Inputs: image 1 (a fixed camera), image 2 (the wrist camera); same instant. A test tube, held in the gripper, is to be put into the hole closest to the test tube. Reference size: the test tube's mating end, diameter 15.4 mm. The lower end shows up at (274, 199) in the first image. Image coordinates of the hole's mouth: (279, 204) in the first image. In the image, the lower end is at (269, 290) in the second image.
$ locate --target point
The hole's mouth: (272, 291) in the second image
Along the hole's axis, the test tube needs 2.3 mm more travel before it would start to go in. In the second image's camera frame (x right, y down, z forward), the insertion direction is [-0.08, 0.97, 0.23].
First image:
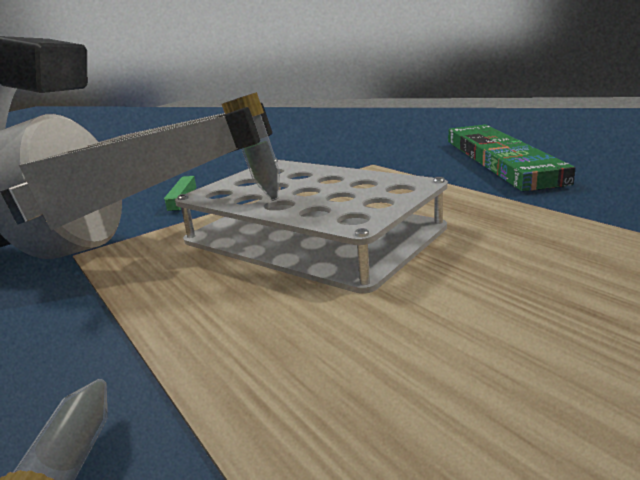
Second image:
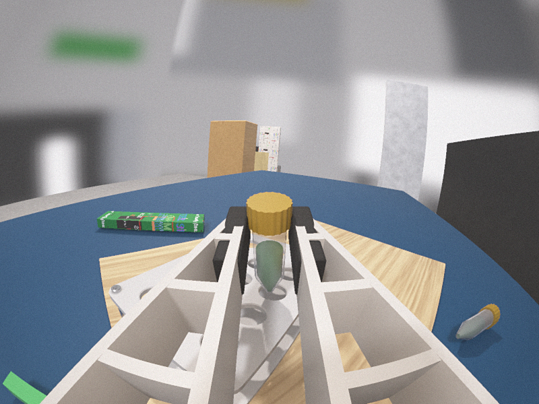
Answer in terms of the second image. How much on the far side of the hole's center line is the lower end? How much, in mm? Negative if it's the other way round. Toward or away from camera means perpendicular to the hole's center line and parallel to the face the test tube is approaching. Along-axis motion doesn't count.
-2.8

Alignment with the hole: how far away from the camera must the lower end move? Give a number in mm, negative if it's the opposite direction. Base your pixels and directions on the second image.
2.8

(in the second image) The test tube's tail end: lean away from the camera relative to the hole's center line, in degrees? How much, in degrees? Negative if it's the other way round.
-14

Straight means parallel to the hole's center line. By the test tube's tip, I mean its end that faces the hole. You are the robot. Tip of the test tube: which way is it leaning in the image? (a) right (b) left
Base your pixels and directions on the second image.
a

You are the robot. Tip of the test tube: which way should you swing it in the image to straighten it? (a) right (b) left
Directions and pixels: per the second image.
b
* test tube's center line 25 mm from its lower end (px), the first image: (259, 155)
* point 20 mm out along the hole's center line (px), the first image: (274, 169)
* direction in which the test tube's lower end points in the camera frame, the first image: [0.30, 0.91, 0.28]
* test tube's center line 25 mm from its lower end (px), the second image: (269, 257)
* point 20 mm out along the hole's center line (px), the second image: (276, 261)
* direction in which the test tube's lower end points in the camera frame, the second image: [0.00, 0.89, 0.45]
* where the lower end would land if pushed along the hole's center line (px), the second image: (269, 293)
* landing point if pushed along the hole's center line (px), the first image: (275, 203)

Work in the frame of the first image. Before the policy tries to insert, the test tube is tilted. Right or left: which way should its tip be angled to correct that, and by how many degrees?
Left, 12 degrees

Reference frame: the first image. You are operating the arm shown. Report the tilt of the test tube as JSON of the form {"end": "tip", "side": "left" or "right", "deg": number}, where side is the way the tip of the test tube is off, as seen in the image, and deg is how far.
{"end": "tip", "side": "right", "deg": 12}
